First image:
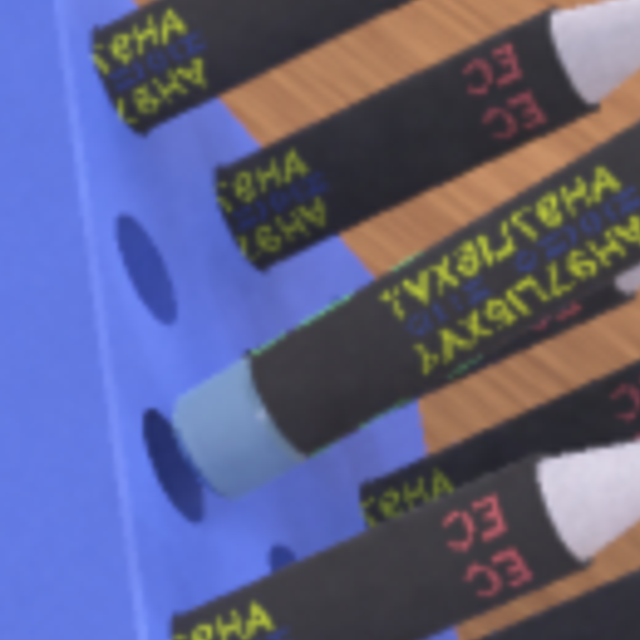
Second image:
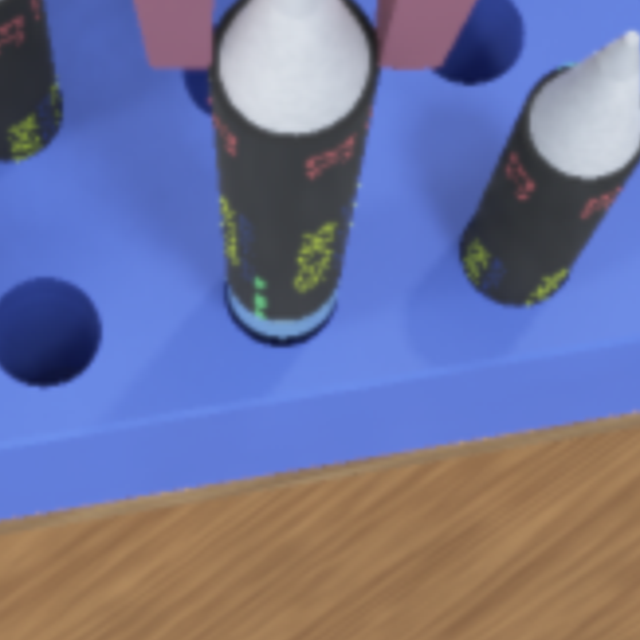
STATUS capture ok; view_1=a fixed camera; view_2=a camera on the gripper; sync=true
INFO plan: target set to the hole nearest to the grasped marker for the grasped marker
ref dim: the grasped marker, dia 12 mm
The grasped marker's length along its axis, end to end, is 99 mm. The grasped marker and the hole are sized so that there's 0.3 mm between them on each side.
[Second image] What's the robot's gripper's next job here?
Tilt the grasped marker's back end 6° to the far side, pivoting on its leading end. Then guide it straight in.
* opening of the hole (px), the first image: (173, 465)
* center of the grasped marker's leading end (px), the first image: (201, 453)
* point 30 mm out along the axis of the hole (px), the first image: (443, 340)
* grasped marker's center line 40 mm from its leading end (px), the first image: (545, 248)
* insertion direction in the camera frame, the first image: [-0.79, 0.33, 0.51]
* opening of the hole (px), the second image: (281, 292)
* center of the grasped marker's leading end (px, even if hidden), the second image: (282, 284)
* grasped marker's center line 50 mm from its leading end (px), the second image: (288, 168)
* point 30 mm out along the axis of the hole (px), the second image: (296, 203)
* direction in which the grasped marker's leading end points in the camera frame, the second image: [0.06, 0.10, 0.99]
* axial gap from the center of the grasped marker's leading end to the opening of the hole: 3.2 mm
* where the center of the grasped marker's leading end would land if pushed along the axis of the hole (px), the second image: (281, 292)
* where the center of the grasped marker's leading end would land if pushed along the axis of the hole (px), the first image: (173, 466)
